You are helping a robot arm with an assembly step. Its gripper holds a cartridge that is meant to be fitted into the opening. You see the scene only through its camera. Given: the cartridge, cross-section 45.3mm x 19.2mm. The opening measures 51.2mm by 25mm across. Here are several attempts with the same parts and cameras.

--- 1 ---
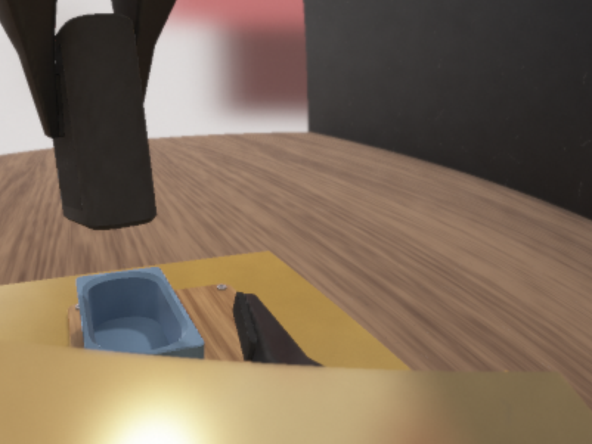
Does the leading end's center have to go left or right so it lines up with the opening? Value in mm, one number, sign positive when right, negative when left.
5
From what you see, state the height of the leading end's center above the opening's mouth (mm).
28

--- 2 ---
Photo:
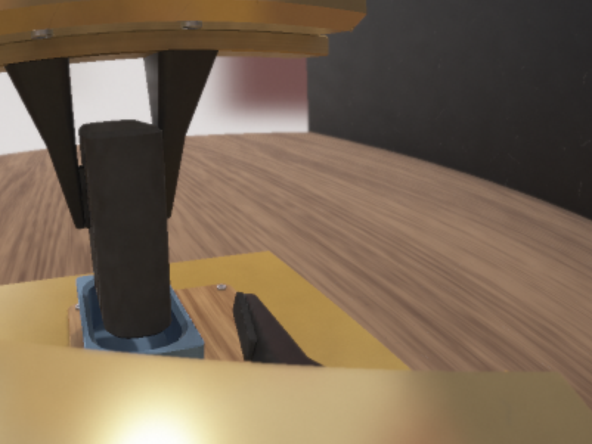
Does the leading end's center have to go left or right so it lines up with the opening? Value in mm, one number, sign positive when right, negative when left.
0
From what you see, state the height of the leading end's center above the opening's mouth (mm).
0

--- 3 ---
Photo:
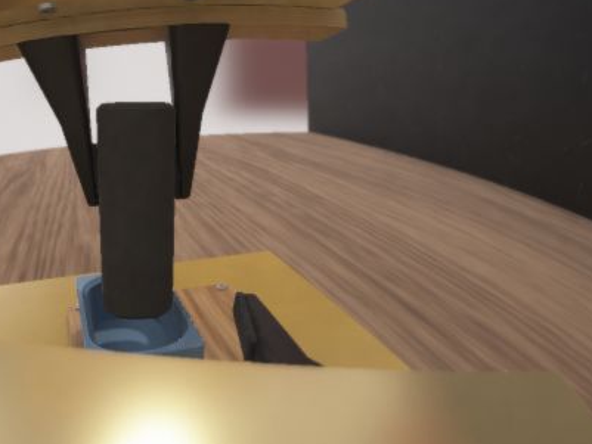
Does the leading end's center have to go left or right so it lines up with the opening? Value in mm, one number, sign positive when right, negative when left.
-3
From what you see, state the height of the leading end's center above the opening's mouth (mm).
6

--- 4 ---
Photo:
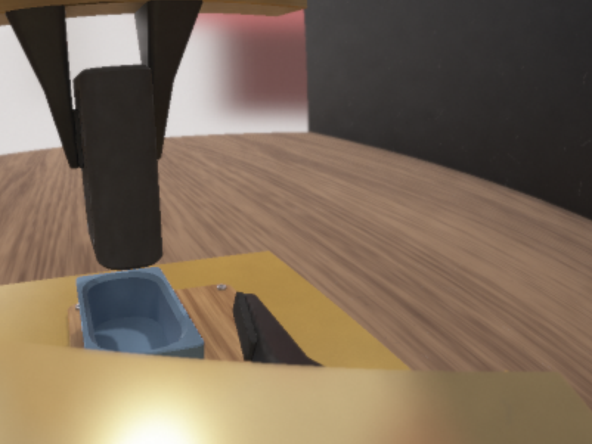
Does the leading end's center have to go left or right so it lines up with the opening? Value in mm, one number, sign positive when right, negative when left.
1
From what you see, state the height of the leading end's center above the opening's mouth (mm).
16
